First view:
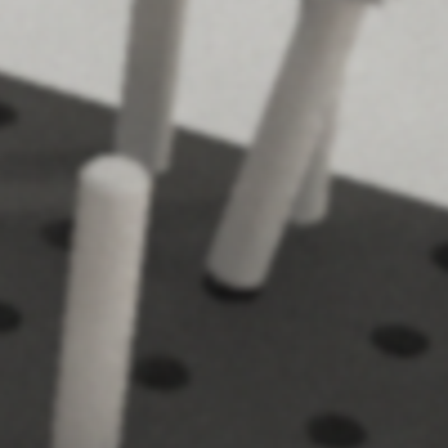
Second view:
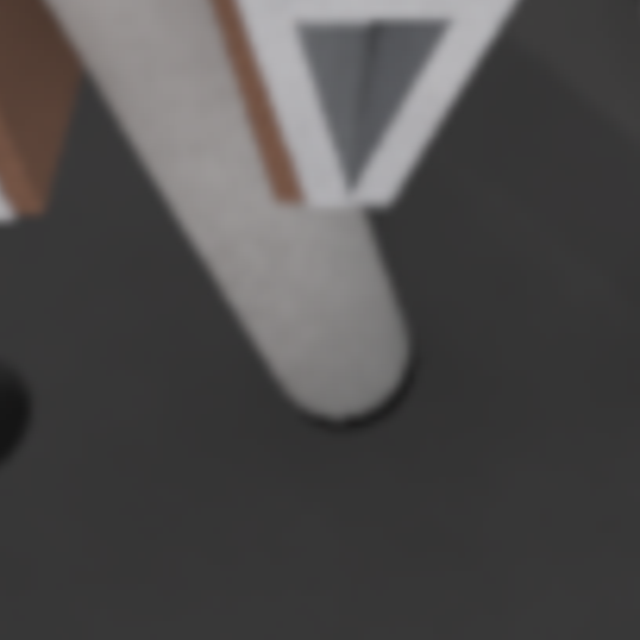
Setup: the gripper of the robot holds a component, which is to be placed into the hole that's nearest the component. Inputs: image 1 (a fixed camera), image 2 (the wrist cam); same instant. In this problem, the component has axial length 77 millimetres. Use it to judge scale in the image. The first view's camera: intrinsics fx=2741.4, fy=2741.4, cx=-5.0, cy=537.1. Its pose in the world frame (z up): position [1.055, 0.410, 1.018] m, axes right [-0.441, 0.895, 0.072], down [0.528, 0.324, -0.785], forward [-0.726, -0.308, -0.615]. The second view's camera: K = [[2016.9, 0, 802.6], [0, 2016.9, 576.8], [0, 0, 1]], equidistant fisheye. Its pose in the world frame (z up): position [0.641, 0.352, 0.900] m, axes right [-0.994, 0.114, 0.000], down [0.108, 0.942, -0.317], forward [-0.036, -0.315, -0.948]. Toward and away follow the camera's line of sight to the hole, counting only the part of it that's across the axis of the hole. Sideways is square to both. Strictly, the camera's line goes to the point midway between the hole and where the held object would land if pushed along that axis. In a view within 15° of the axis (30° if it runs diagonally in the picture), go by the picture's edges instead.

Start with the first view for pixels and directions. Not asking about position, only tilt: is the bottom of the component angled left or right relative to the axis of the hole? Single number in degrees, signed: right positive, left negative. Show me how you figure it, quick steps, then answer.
Bottom at (233, 274)
50 mm back along its center line: (328, 24)
If it were straight, that would be at (272, 13)
The difference has a component of 57.9 px right
At about 6.2 px/mm, that's 57.9 / 6.2 = 9.3 mm
Its back end leans asin(9.3 / 50) = 11° that way, so its bottom points left
Final answer: -11
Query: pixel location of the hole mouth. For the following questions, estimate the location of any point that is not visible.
(231, 286)
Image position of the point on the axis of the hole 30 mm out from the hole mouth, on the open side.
(254, 135)
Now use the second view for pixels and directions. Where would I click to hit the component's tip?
(342, 354)
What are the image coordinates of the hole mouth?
(349, 368)
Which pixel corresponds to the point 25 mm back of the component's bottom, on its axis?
(292, 249)
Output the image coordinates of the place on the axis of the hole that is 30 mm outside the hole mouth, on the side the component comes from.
(253, 172)
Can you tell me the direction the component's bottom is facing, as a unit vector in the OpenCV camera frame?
[-0.09, 0.16, 0.98]
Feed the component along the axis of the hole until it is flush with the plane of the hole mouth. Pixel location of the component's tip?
(349, 367)
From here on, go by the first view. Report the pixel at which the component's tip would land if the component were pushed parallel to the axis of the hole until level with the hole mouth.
(231, 286)
